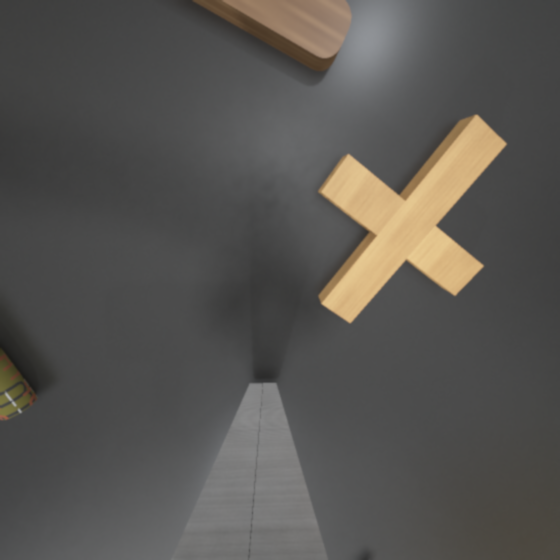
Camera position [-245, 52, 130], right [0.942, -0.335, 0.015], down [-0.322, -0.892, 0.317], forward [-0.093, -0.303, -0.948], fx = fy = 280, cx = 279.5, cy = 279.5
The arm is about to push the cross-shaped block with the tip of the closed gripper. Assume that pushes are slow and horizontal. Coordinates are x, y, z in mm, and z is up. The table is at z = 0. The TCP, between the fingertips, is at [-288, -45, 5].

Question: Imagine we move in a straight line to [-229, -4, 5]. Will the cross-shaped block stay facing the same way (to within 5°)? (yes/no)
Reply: yes
